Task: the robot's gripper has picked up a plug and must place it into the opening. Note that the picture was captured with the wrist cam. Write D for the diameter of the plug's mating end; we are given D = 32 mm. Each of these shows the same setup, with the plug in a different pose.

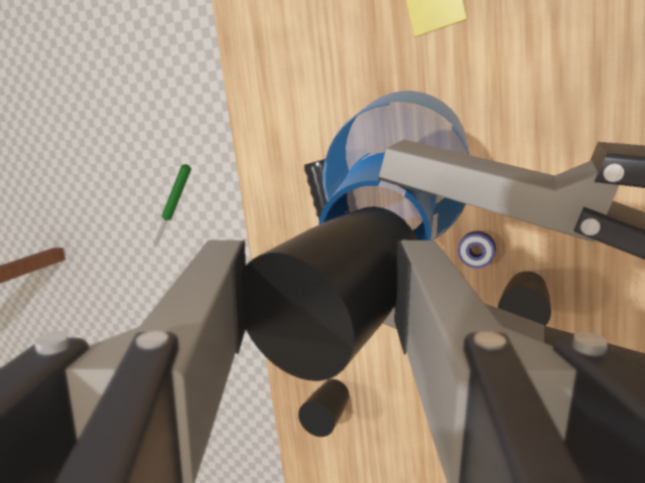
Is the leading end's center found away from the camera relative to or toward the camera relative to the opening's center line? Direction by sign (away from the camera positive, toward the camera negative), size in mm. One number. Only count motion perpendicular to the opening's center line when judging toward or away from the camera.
+0.2
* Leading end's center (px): x=379, y=248
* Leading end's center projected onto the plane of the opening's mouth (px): x=382, y=240
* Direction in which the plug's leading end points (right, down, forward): [0.54, -0.36, 0.76]
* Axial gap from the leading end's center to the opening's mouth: 7.7 mm

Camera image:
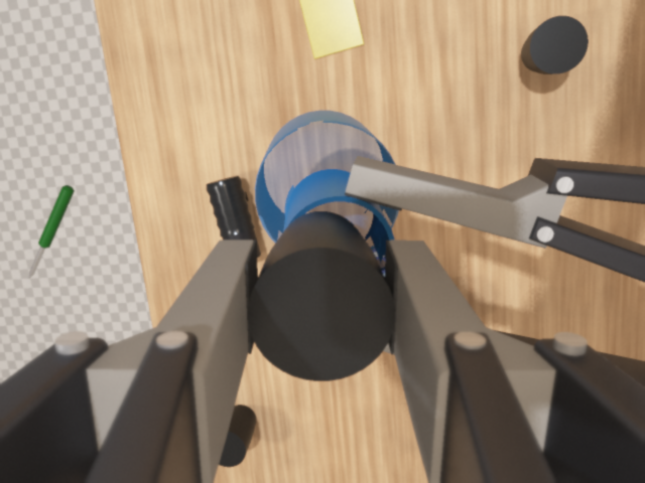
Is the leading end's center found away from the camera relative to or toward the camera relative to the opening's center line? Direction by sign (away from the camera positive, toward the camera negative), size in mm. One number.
-1.2
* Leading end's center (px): x=321, y=252
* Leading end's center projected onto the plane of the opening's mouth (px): x=321, y=250
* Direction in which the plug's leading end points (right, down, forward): [0.00, -0.31, 0.95]
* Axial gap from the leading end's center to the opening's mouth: 2.0 mm

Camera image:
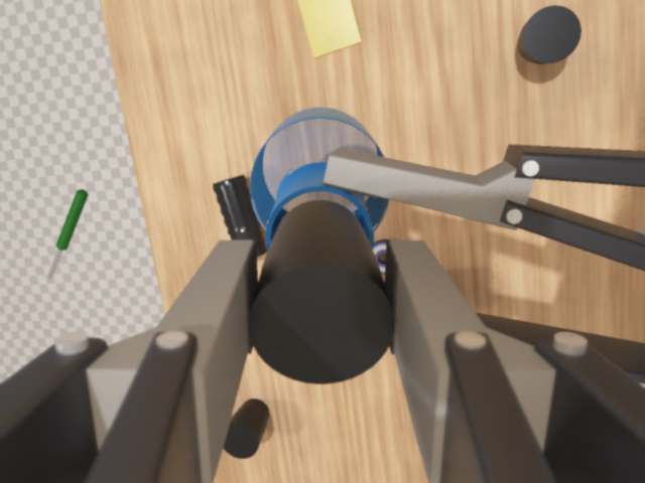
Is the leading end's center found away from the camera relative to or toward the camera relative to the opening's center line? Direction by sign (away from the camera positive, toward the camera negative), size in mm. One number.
-3.6
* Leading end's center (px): x=319, y=240
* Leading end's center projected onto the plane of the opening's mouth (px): x=320, y=229
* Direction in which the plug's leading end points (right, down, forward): [-0.01, -0.45, 0.89]
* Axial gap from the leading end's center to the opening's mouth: 12.0 mm

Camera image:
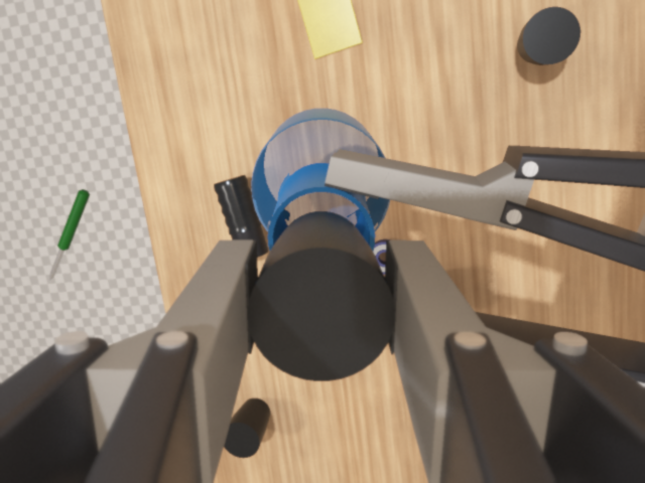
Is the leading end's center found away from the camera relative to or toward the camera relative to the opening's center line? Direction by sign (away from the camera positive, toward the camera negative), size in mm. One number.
0.0
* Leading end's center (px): x=321, y=252
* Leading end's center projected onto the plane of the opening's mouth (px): x=321, y=239
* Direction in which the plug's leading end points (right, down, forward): [0.00, -0.31, 0.95]
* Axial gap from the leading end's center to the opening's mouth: 13.5 mm

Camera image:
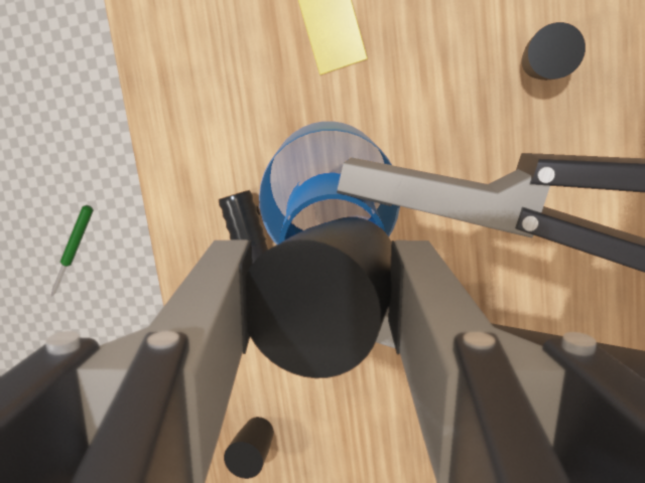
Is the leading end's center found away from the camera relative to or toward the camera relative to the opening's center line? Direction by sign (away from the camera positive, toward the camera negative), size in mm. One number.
+1.2
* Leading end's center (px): x=353, y=259
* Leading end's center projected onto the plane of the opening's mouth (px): x=351, y=249
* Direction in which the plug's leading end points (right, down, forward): [0.28, -0.23, 0.93]
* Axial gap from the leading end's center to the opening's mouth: 11.1 mm

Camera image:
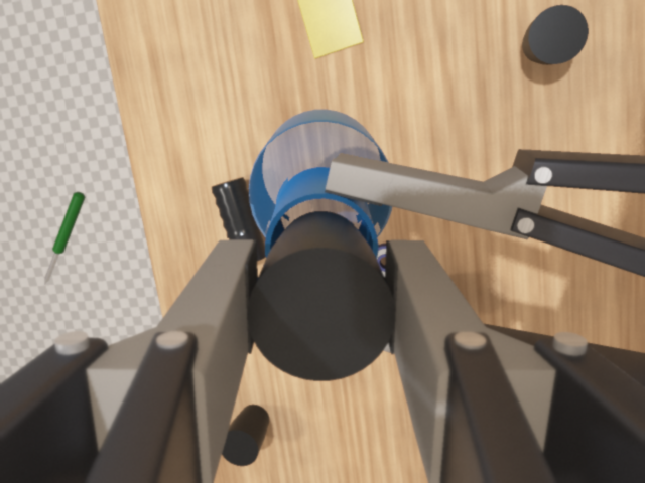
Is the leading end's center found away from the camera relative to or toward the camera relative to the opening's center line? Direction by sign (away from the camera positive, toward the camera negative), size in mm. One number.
+0.1
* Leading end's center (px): x=321, y=252
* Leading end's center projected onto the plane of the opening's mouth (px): x=321, y=249
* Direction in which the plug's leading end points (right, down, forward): [0.00, -0.31, 0.95]
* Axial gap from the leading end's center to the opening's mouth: 3.7 mm

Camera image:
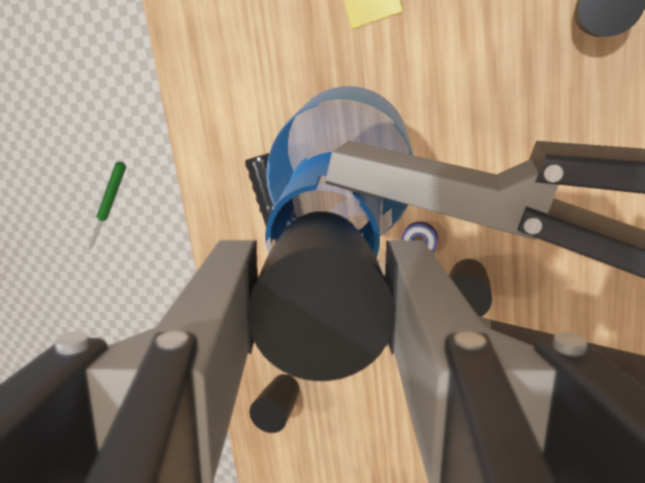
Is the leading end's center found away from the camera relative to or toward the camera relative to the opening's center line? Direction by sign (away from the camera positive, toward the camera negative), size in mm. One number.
+3.3
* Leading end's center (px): x=321, y=252
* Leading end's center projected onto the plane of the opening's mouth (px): x=322, y=250
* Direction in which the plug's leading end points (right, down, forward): [0.00, -0.31, 0.95]
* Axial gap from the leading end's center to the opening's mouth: 1.8 mm

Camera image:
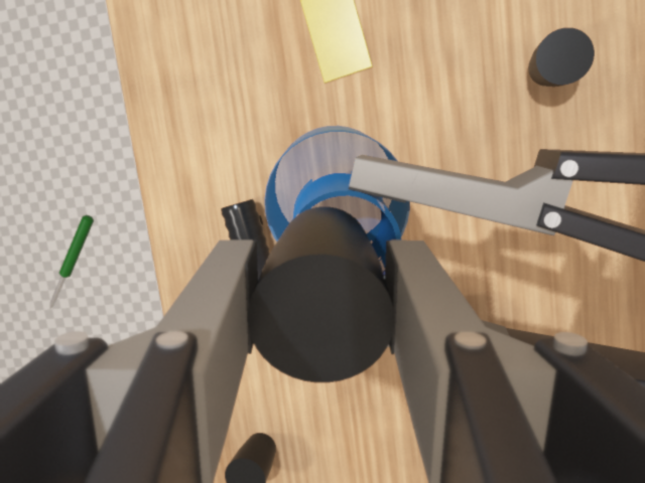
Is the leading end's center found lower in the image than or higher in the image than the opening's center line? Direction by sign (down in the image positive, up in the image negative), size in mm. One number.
-0.4
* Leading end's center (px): x=324, y=247
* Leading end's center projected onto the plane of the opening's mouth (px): x=324, y=246
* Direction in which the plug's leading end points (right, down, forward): [0.03, -0.37, 0.93]
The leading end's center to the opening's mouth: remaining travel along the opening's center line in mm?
Can't tell exactly from nearly end-on: about 0 to 16 mm. A look from the side would settle it.
